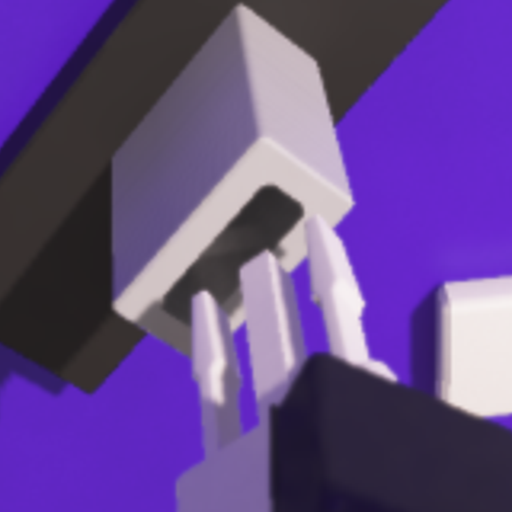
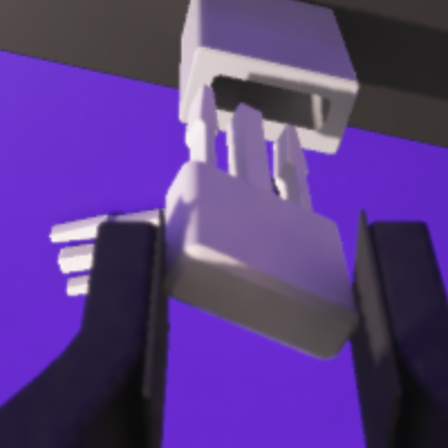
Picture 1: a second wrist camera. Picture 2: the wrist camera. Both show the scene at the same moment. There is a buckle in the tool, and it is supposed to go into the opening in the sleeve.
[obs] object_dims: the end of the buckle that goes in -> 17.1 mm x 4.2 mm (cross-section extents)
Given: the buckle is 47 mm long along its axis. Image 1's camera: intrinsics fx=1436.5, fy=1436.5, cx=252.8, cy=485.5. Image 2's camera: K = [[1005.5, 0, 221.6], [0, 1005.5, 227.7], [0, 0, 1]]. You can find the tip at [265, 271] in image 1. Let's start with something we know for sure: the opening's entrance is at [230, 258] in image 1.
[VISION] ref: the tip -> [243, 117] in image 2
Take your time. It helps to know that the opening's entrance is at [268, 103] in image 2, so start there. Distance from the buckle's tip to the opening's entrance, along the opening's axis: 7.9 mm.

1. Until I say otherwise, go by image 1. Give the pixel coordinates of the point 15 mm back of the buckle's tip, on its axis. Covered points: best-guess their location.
[279, 359]

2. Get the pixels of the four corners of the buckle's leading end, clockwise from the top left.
[190, 299], [317, 212], [341, 242], [216, 326]

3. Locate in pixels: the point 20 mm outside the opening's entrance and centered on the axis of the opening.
[244, 370]

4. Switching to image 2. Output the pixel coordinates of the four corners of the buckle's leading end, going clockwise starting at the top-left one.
[203, 83], [297, 128], [282, 151], [189, 107]

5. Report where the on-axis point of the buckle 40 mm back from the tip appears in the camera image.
[259, 270]

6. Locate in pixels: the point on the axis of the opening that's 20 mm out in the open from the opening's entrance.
[278, 163]

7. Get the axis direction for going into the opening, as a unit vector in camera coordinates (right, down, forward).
[-0.02, -0.52, 0.86]

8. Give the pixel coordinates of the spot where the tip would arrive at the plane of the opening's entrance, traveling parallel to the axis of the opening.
[241, 95]

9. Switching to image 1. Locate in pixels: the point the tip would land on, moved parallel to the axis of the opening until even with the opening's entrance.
[259, 230]

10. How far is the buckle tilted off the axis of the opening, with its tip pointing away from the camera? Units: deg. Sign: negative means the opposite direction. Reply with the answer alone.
0

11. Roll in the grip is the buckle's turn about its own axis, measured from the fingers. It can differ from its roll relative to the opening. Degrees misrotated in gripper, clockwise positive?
+28°

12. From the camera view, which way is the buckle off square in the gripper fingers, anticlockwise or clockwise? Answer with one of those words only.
clockwise

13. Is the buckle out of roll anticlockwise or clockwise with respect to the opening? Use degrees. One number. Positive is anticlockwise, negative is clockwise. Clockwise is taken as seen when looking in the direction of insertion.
-14

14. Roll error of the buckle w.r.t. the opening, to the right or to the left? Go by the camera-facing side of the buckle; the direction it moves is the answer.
Right

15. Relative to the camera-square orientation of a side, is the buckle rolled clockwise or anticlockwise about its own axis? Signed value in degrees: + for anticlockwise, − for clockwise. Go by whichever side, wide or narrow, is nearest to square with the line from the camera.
28

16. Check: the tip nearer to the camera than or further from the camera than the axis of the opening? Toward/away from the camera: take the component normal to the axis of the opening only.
Nearer

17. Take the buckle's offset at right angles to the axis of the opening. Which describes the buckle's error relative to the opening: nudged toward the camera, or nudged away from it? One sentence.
It's nudged toward the camera.
